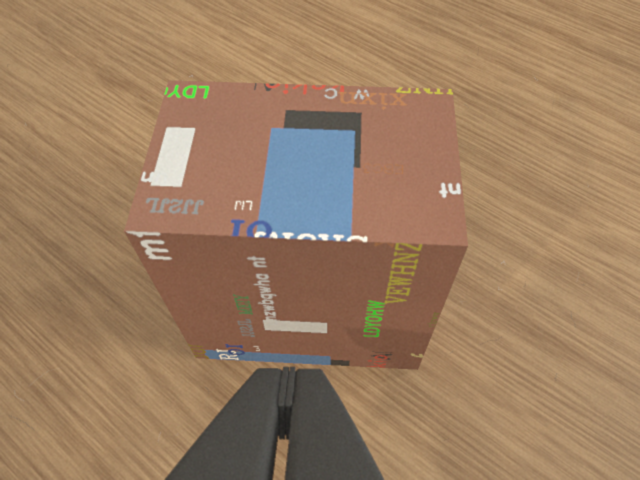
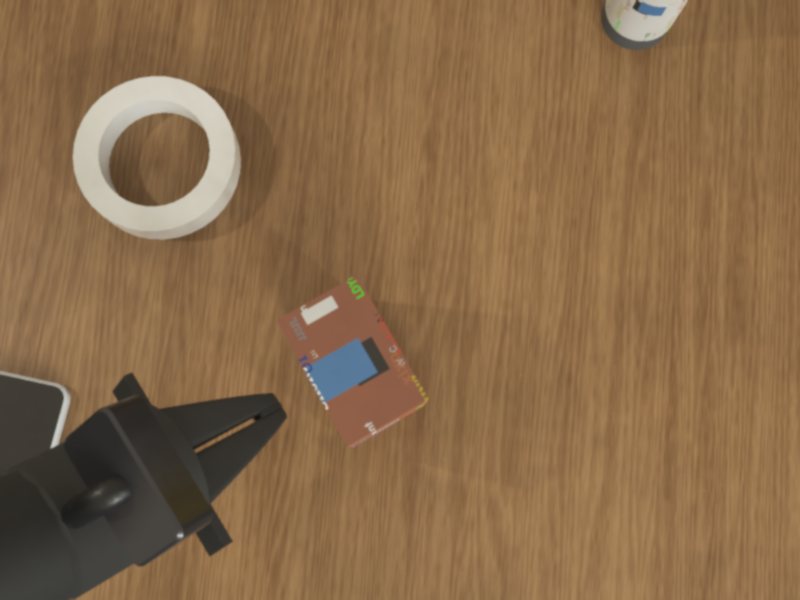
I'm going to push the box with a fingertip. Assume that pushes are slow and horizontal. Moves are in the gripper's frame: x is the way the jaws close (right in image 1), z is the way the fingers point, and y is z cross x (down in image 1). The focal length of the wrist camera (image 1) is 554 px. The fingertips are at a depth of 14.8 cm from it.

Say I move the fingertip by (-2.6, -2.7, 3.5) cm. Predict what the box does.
It slides, and turns clockwise by about 20° (seen from above).

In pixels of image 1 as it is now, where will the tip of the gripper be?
(212, 242)

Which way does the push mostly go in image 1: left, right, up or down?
up

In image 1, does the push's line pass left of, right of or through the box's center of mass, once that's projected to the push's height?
Left of it
